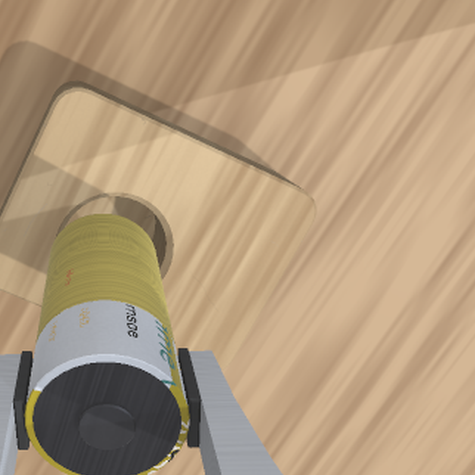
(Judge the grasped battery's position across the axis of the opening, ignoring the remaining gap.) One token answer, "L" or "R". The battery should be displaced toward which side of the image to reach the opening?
R
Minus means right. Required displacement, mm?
-4.3 mm
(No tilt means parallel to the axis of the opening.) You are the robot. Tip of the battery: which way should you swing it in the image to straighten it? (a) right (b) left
b
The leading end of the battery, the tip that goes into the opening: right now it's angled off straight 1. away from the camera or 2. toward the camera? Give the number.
2
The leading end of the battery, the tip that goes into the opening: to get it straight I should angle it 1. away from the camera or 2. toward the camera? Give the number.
1
